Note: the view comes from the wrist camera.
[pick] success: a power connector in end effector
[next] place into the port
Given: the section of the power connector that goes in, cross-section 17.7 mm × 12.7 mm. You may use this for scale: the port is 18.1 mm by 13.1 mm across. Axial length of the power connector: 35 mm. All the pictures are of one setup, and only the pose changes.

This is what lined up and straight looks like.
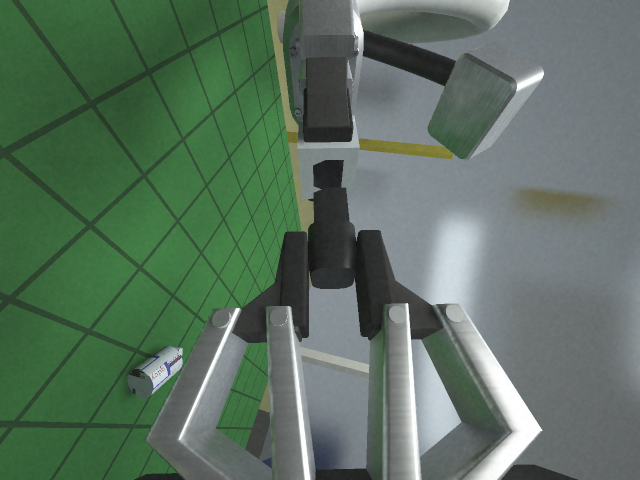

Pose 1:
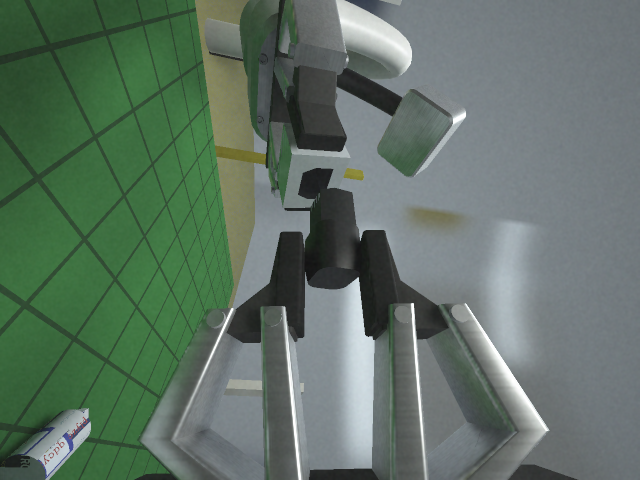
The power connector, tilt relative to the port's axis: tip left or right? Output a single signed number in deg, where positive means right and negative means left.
+12

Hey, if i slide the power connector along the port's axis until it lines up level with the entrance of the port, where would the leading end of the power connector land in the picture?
(322, 182)

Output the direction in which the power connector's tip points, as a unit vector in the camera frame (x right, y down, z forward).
[-0.02, -0.85, 0.53]

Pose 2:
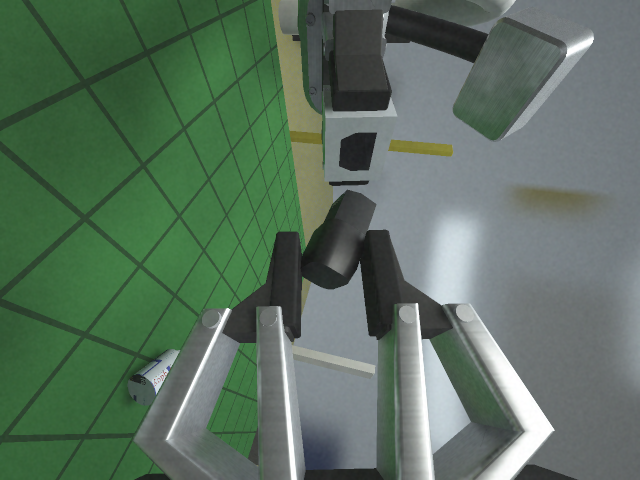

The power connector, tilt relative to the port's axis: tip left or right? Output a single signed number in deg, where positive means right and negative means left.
+22

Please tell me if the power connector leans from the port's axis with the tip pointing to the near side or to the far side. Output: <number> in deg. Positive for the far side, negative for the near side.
+6

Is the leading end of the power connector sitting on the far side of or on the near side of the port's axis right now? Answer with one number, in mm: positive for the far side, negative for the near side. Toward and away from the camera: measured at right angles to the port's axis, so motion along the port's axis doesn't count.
+13.9

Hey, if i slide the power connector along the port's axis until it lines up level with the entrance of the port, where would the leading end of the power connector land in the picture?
(348, 180)

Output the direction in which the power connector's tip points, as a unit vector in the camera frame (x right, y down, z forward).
[0.36, -0.79, 0.50]

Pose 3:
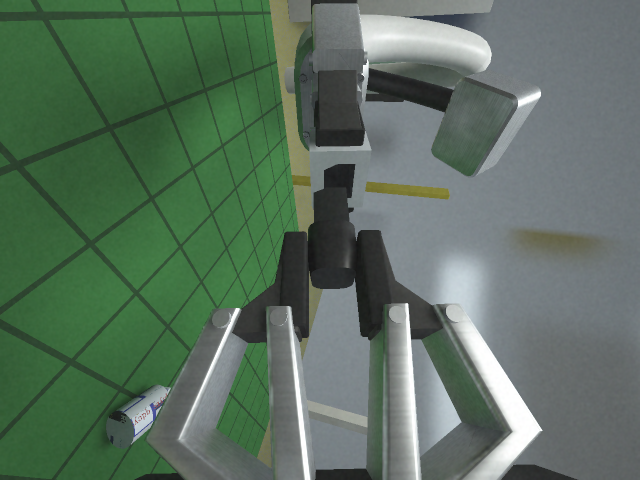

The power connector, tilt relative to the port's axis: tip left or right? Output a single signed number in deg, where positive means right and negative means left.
+1

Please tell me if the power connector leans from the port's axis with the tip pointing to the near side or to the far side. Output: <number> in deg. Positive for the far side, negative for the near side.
-9

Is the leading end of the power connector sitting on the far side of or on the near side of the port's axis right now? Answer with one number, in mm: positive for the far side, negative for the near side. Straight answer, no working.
+1.0

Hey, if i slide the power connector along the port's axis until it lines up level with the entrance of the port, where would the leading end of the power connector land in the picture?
(328, 185)

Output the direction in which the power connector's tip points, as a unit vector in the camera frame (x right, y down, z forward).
[-0.02, -0.85, 0.53]

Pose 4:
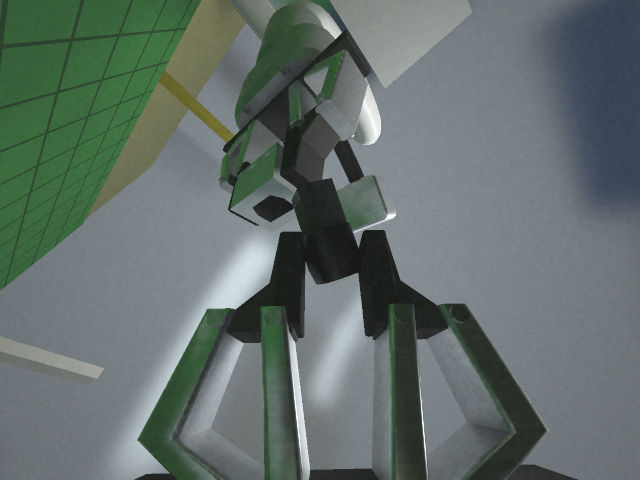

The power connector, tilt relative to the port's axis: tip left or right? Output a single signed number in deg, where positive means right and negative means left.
-20

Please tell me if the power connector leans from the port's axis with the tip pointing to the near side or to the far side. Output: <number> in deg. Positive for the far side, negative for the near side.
-22

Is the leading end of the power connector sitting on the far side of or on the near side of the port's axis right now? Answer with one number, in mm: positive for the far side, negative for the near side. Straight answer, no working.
-20.8

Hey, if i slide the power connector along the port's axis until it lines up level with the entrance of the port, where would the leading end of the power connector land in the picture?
(309, 178)

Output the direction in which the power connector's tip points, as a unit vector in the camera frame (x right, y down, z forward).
[-0.31, -0.94, 0.11]

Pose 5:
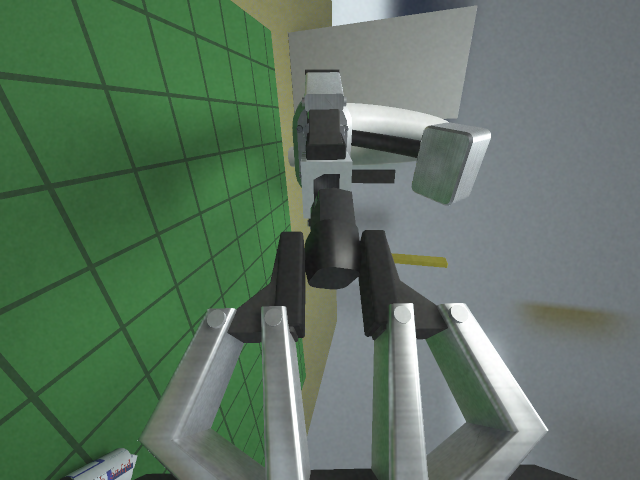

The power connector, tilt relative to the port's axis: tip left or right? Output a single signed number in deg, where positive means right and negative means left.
+3

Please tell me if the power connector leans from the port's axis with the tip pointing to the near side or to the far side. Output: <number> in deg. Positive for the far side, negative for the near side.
-26

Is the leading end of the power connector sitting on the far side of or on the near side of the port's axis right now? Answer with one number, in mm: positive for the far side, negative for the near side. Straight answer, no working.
-4.3

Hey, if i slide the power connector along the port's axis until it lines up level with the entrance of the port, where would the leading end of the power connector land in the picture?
(326, 183)

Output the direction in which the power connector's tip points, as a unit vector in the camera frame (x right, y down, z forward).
[-0.02, -0.85, 0.53]

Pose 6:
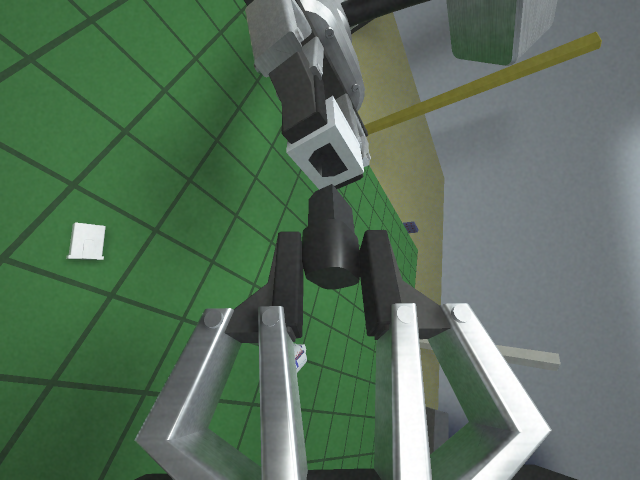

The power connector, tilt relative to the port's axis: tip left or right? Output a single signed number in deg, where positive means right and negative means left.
0

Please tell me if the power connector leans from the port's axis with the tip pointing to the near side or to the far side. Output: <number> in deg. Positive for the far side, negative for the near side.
0

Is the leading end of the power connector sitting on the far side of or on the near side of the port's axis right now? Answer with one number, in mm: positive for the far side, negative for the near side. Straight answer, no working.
0.0

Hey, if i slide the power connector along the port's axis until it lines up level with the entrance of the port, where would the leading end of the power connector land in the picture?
(327, 163)

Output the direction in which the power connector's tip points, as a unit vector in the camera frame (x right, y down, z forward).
[-0.02, -0.85, 0.53]

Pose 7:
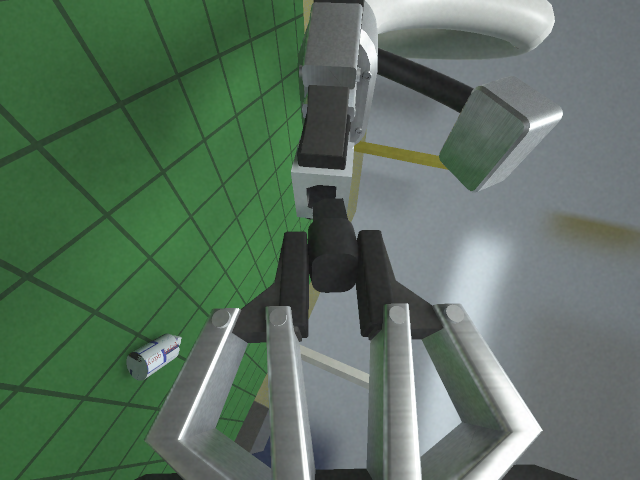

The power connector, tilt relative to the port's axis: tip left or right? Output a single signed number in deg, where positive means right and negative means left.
-8

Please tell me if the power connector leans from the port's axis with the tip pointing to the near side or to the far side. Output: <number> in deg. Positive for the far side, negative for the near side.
+19

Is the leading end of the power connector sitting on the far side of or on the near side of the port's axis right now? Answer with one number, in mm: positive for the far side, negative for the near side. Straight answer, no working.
+0.4

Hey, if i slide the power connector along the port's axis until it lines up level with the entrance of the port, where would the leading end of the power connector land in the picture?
(329, 201)

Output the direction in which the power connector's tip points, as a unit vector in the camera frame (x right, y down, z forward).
[-0.05, -0.64, 0.77]
